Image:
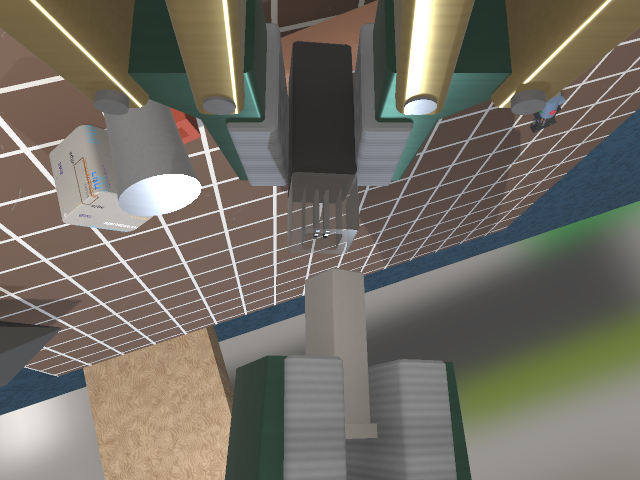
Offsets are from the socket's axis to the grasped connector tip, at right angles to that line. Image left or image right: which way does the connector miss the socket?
Image right

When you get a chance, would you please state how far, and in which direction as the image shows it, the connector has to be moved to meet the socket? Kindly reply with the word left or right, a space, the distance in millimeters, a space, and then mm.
left 2 mm

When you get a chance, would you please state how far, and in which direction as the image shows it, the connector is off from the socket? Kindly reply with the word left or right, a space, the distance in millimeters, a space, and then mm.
right 2 mm

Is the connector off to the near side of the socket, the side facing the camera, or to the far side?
near
